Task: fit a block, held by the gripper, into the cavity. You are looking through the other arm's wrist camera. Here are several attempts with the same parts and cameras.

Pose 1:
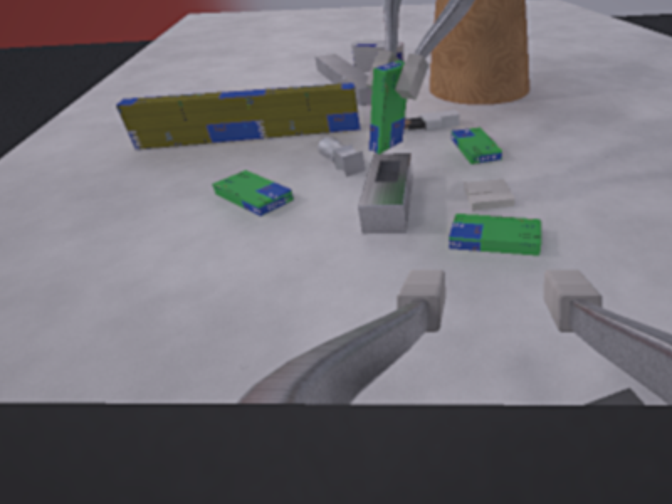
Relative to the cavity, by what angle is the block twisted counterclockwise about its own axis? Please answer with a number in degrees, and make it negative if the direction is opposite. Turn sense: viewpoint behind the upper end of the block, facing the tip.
-29.7
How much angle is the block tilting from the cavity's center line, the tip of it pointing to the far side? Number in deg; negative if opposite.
+3.7
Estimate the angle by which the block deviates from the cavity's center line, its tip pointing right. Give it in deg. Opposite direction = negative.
-9.7
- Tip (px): (386, 146)

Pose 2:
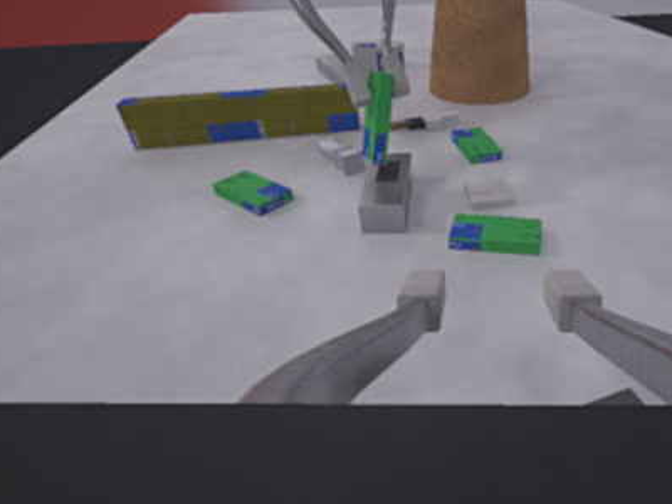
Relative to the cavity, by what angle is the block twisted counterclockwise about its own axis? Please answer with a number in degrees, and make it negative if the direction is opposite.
+22.3
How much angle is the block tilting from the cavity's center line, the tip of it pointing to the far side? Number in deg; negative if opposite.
-13.3
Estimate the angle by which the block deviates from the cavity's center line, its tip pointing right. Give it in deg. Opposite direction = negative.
-12.0
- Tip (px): (373, 160)

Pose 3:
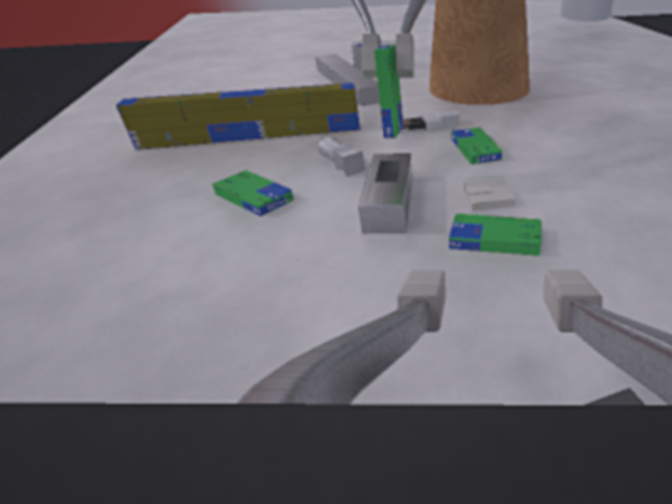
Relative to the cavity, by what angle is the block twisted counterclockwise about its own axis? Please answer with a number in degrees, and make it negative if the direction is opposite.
-5.3
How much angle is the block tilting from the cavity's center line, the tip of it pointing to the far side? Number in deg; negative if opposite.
-6.9
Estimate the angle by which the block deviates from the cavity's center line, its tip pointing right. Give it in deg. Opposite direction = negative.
0.0
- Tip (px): (394, 133)

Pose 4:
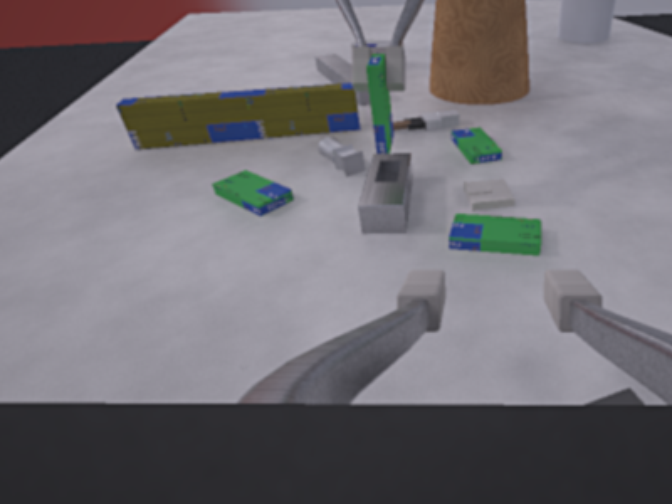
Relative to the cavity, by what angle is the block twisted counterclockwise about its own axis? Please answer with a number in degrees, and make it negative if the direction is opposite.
0.0
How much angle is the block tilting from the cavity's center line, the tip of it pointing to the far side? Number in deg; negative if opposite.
0.0
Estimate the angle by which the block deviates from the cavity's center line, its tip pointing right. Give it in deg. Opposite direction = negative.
0.0
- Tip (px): (385, 145)

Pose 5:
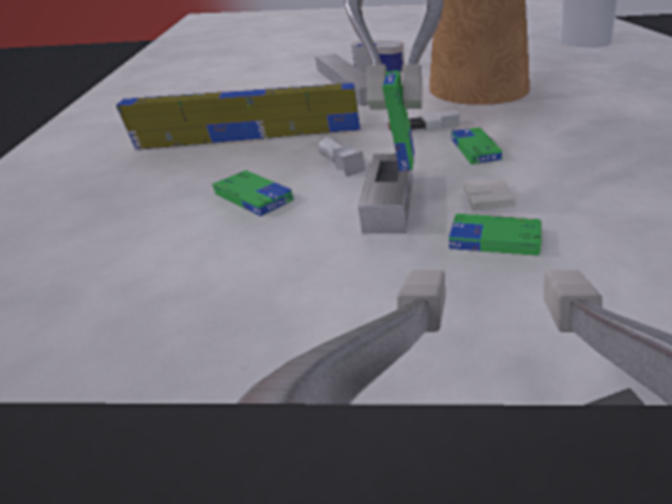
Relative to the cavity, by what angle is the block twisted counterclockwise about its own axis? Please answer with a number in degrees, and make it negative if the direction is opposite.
+0.9
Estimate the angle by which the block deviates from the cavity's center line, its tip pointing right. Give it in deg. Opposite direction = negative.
+5.8
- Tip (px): (407, 161)
